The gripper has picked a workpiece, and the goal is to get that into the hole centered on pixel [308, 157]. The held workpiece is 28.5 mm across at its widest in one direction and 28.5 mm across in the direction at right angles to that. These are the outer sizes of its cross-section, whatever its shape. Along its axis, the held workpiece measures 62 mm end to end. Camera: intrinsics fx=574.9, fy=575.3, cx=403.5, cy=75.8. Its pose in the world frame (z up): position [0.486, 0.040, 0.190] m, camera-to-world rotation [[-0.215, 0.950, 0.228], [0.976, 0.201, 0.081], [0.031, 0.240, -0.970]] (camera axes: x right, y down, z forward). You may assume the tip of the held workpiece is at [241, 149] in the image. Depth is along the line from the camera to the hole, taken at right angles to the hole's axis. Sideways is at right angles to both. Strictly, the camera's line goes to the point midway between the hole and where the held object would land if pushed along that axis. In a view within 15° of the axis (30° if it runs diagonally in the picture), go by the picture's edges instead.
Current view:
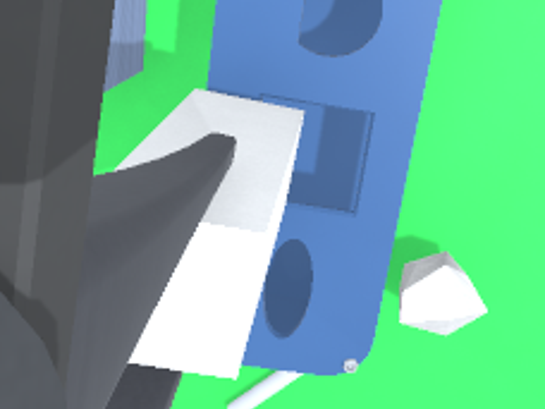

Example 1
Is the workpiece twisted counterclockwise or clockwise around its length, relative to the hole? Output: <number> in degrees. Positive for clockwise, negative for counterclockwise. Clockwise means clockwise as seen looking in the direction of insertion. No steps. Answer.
3

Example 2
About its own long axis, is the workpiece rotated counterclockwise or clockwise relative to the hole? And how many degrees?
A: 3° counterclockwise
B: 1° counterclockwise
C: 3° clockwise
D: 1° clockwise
C

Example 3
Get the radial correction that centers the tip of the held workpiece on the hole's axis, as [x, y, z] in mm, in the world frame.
[0.2, 17.6, 0.0]

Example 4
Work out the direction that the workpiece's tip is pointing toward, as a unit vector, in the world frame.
[-0.01, -0.04, -1.00]

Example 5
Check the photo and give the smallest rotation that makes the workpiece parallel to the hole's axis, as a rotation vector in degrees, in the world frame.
[2, -1, 0]

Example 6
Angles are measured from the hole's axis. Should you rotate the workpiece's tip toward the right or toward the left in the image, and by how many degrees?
Toward the right, 2°

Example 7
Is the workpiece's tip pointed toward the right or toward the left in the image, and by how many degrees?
Toward the left, 2°

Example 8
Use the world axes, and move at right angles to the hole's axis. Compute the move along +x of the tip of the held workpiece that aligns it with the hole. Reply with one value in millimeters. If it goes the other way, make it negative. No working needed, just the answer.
0

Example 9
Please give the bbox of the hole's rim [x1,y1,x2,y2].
[248, 97, 371, 214]

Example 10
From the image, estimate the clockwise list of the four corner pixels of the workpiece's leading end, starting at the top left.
[195, 88], [304, 110], [284, 206], [180, 187]

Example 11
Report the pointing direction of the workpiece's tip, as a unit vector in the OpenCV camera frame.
[-0.07, -0.26, 0.96]

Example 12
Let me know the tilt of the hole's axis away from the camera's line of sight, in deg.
23°

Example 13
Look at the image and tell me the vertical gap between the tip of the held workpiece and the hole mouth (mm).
4 mm

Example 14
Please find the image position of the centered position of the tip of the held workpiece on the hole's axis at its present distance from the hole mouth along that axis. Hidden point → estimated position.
[306, 162]

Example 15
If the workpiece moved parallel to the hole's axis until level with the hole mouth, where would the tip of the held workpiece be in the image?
[245, 144]
